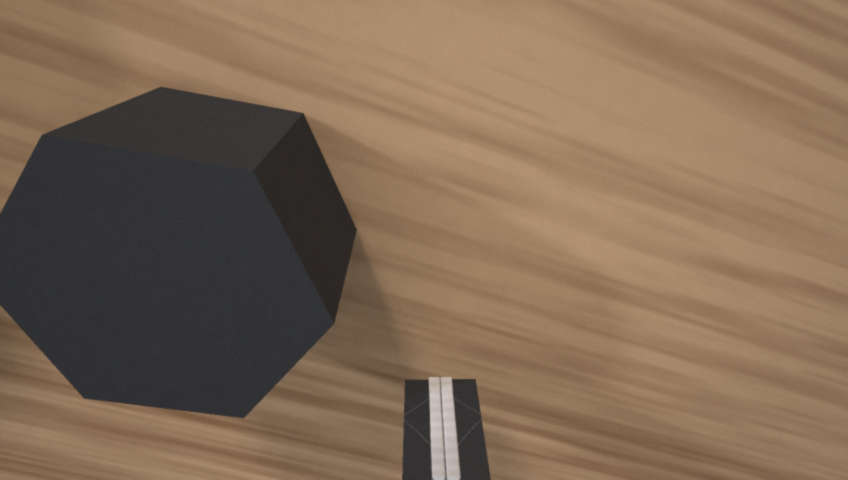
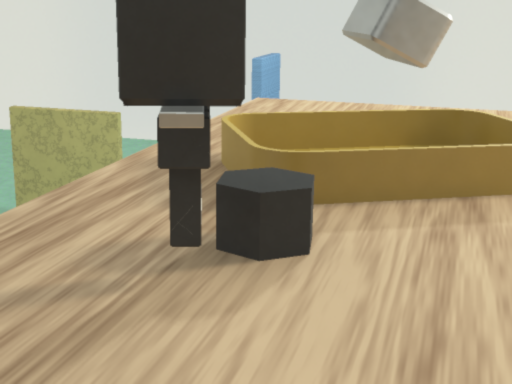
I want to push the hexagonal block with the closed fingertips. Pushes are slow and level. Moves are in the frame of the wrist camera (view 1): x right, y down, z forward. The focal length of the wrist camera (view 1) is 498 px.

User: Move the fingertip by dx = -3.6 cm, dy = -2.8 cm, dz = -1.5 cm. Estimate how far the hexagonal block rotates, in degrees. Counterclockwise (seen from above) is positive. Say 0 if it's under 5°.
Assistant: 0
